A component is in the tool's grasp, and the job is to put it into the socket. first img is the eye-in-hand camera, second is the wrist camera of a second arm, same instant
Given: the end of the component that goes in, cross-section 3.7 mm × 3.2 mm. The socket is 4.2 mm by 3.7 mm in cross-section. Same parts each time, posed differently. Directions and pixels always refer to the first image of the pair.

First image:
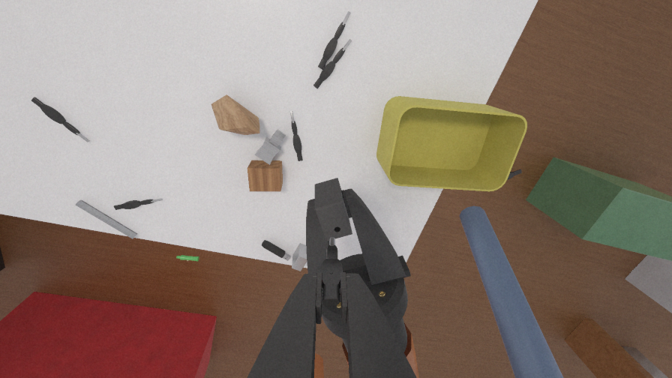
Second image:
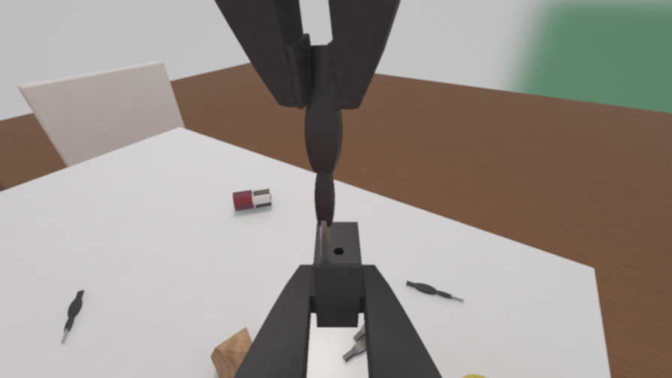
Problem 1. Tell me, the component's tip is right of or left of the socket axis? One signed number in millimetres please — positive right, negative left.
-3.9
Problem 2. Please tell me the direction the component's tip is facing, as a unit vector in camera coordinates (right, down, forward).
[0.00, -0.20, 0.98]

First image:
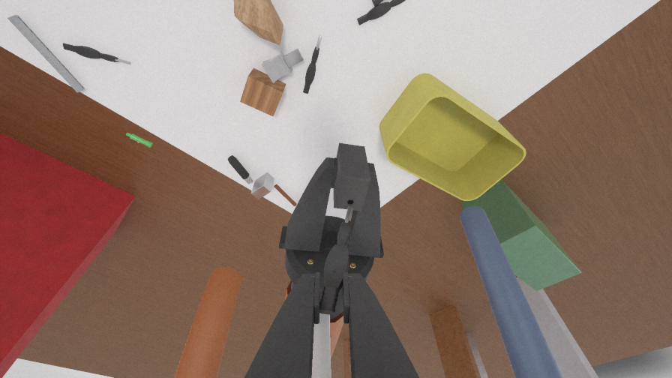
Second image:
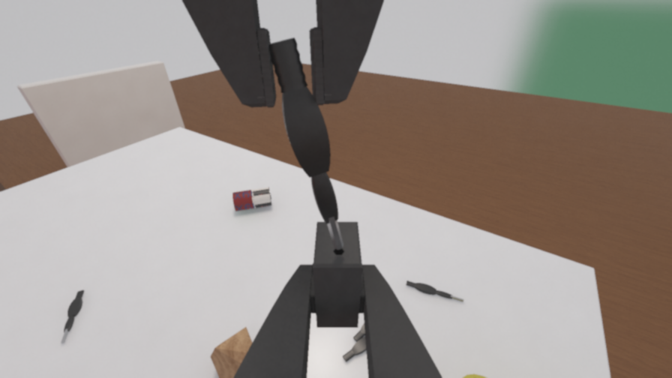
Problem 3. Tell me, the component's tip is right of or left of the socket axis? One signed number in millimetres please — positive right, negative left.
-0.3
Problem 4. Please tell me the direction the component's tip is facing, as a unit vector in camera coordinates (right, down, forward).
[0.19, -0.58, 0.79]

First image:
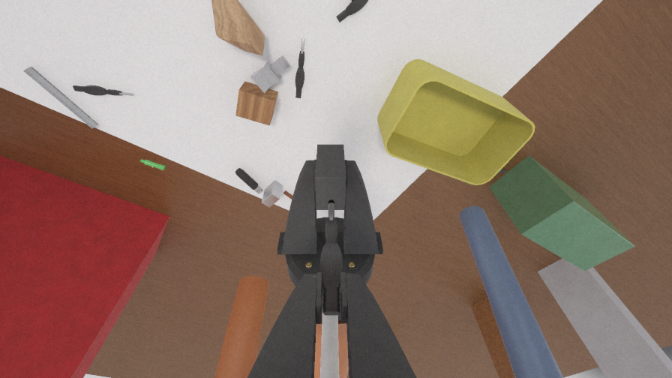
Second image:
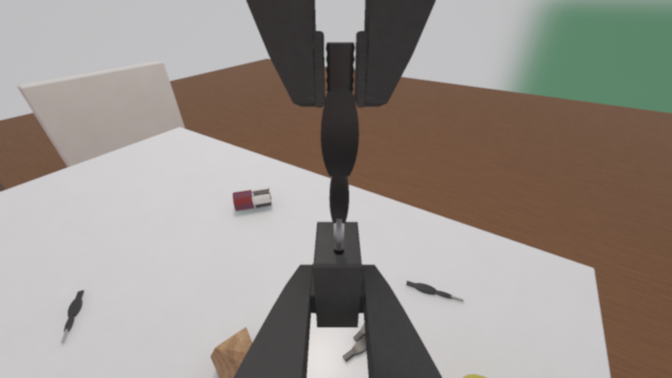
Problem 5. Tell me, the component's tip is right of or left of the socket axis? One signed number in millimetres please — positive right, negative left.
0.0
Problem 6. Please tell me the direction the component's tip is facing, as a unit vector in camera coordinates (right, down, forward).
[-0.01, -0.62, 0.78]

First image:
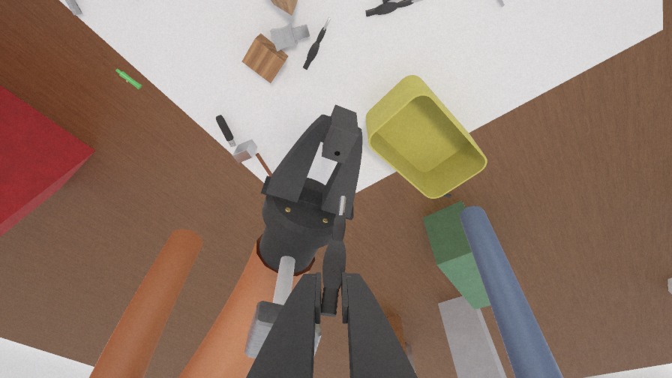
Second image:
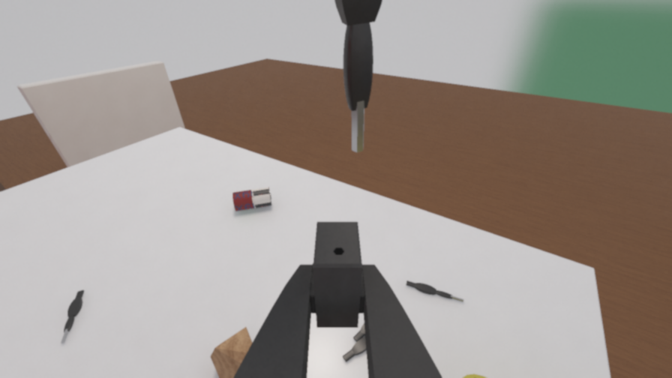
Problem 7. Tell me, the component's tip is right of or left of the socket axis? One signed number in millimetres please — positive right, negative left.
3.9
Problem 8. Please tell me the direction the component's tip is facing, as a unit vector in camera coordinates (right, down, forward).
[0.11, -0.70, 0.71]
